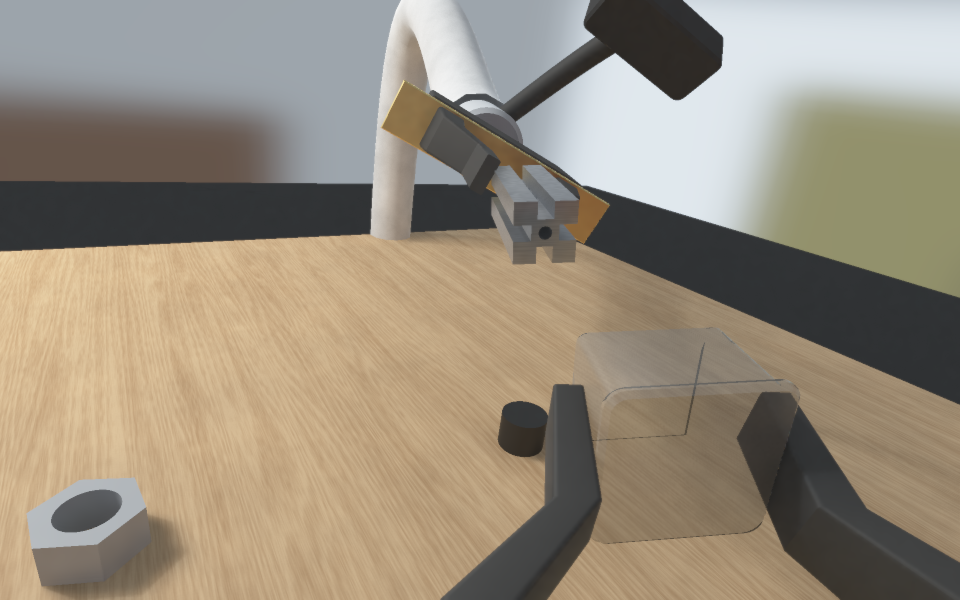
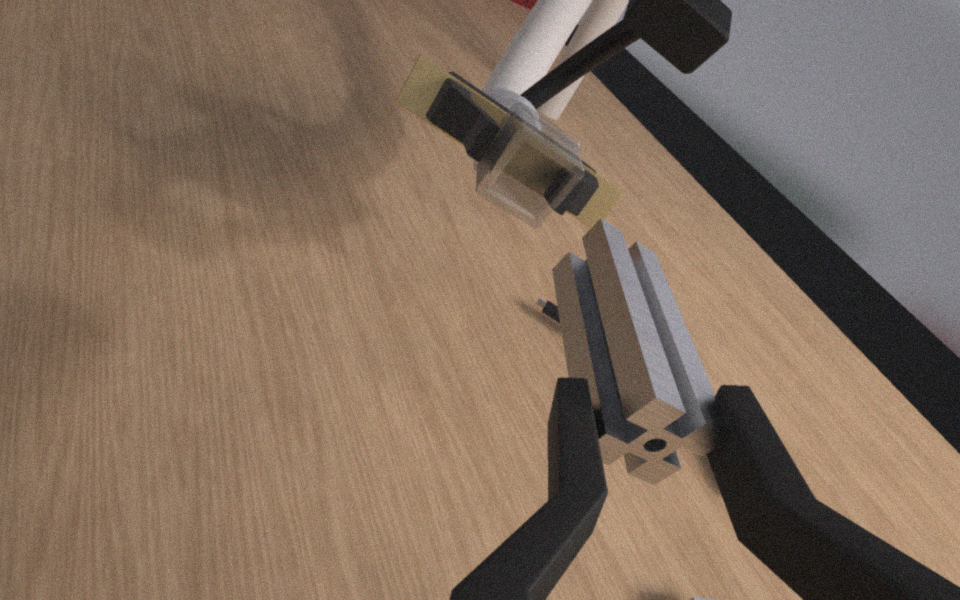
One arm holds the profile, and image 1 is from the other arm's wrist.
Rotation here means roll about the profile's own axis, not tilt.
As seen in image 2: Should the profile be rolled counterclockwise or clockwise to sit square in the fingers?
Counterclockwise
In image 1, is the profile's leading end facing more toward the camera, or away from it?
Toward
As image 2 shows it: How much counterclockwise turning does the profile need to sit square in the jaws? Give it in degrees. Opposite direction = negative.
31
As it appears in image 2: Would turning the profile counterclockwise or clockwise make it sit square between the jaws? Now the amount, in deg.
31° counterclockwise
